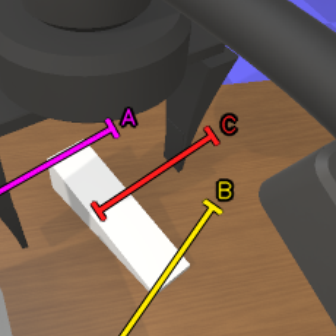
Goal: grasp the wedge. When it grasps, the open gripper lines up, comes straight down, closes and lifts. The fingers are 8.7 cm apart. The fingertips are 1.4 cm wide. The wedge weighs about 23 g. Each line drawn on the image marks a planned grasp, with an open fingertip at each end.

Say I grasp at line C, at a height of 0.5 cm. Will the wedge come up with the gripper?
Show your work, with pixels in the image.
Open fingertips: (98, 211) and (211, 135)
Way in: a finger hits the wedge at (88, 188).
Answer: No
